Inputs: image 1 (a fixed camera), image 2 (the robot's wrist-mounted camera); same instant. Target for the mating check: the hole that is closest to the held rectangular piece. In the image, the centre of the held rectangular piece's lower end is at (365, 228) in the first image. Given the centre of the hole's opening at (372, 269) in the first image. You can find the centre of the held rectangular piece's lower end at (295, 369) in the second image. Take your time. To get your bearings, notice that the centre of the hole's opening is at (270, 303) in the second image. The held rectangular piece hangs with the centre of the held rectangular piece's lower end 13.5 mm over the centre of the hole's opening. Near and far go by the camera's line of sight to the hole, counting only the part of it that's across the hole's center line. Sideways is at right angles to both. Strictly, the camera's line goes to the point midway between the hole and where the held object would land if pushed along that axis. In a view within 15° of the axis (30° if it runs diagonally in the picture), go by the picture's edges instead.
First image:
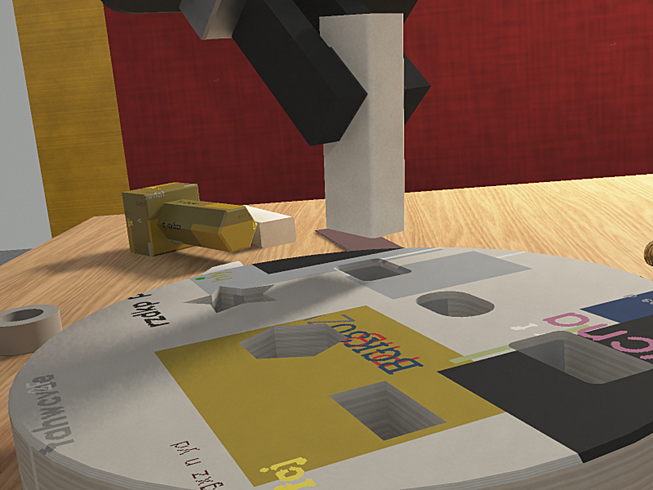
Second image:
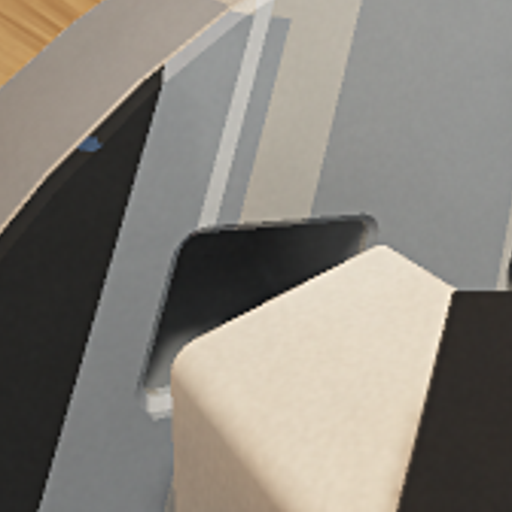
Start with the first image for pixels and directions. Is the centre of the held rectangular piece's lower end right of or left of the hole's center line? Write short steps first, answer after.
Leading end at (365, 228), hole at (372, 269)
Gap along the axis ≈ 13.5 mm
Pushed straight in, it lands at (368, 267)
Its miss has a component of 4.0 px left
Scale that way ≈ 2.95 px/mm
Offset = 4.0 / 2.95 = 1.4 mm
Final answer: left
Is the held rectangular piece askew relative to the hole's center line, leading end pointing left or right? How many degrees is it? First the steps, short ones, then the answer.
Leading end at (365, 228)
50 mm back along its center line: (361, 77)
If it were straight, that would be at (352, 78)
The difference has a component of 8.9 px right
At about 3.1 px/mm, that's 8.9 / 3.1 = 2.9 mm
Its tail end leans asin(2.9 / 50) = 3° that way, so its leading end points left
Final answer: 3 degrees left
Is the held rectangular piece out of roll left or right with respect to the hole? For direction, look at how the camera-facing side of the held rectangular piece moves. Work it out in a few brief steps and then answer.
Across its leading end, its midline runs from (347, 233) to (381, 224)
Matched to the hole, that would run from (343, 231) to (386, 225)
So it's rolled about 18° right
Final answer: right
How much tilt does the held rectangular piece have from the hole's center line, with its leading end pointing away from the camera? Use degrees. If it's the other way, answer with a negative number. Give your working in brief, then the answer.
If it were straight, the held rectangular piece would be seen about 78° from end-on
It's seen about 77° from end-on
Its tail end leans 78 - 77 = 1° towards the camera, so its leading end points away from the camera
Final answer: +1
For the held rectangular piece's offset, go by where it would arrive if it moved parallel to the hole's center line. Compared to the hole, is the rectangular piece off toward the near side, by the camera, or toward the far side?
Toward the far side, 2.7 mm.
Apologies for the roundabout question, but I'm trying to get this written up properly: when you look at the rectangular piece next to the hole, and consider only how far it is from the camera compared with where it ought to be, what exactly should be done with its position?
Move it closer to the camera
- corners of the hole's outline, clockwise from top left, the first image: (335, 266), (377, 258), (411, 271), (366, 280)
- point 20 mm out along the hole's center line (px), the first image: (367, 211)
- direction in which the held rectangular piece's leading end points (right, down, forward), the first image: [0.03, 0.97, 0.25]
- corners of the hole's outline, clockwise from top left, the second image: (186, 237), (375, 221), (344, 361), (140, 405)
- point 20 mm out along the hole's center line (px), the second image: (352, 396)
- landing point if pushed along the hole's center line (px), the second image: (245, 307)
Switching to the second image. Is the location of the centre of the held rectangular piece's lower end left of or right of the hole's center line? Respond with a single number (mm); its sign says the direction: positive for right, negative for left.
-2.1
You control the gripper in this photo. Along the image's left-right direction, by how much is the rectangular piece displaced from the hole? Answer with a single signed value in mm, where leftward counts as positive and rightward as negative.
+2.1 mm
